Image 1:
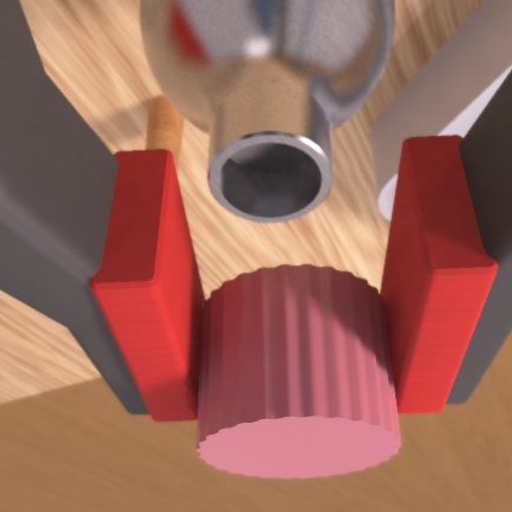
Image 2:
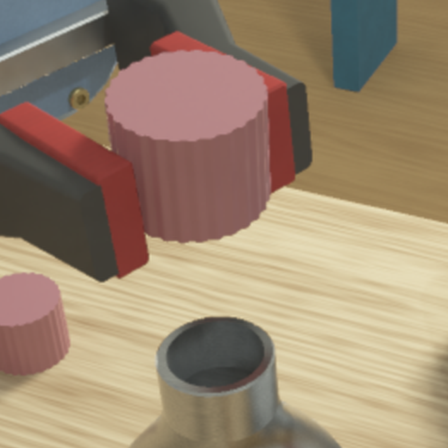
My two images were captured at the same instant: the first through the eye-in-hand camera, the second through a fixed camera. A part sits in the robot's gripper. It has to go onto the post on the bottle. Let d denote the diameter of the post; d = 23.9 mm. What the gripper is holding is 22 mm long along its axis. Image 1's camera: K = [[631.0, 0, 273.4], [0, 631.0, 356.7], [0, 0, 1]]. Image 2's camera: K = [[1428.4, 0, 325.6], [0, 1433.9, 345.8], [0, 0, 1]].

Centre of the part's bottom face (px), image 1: (293, 315)
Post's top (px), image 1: (270, 182)
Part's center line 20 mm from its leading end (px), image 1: (297, 438)
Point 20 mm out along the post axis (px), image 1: (271, 267)
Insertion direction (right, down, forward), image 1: [-0.02, -0.87, 0.48]
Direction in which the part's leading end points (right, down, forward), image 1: [-0.02, -0.90, 0.44]
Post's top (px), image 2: (215, 353)
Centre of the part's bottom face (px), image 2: (194, 194)
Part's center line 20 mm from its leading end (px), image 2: (186, 103)
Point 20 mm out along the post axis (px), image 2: (205, 273)
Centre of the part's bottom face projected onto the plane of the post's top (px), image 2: (210, 332)
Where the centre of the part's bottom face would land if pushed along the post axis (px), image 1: (287, 159)
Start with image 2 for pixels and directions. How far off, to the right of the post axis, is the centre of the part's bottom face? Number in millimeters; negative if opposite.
-0.5
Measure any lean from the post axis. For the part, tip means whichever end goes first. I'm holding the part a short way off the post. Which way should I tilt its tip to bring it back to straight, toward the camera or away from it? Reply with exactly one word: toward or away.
toward
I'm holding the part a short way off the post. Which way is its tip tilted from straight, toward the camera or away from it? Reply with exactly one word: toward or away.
away
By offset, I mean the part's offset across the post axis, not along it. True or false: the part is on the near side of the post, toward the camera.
False
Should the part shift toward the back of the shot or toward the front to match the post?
Toward the front
